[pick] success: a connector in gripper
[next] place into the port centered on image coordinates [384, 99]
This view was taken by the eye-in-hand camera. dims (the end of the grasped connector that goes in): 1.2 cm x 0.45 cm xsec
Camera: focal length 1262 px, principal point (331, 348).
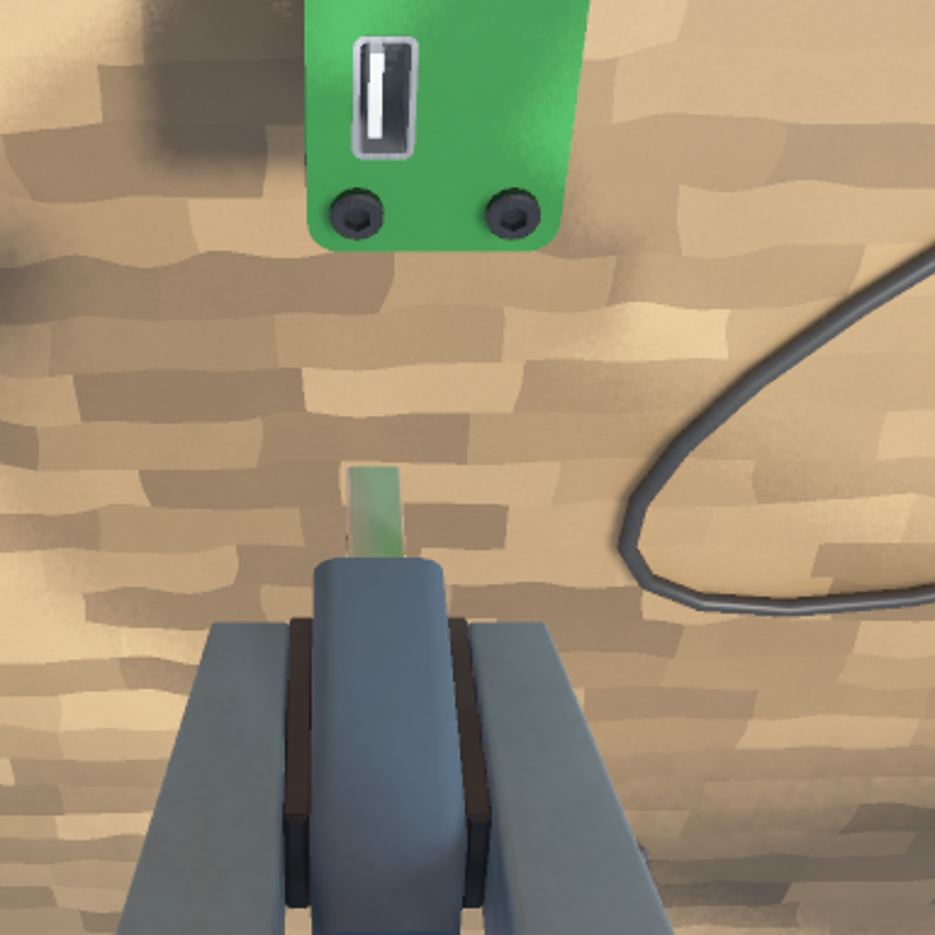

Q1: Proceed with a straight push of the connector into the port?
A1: Not yet. Move the connector 3.1 mm to the right and 18.5 mm nearer to the camera. Then slide it straight in.

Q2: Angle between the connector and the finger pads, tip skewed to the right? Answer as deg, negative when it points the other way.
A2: 0

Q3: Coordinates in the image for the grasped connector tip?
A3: (372, 514)

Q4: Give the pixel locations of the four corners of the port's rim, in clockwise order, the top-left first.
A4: (360, 42), (412, 42), (407, 153), (358, 153)

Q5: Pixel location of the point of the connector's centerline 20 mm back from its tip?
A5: (379, 709)

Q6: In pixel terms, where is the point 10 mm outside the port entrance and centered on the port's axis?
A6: (388, 147)

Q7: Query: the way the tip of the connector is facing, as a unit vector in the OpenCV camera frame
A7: [0.00, -0.62, 0.78]

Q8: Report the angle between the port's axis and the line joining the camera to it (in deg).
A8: 27°

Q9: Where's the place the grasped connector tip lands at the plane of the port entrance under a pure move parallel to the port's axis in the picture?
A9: (363, 250)

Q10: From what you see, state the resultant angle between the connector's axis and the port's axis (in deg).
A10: 0°

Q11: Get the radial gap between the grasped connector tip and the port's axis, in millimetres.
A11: 18.8 mm
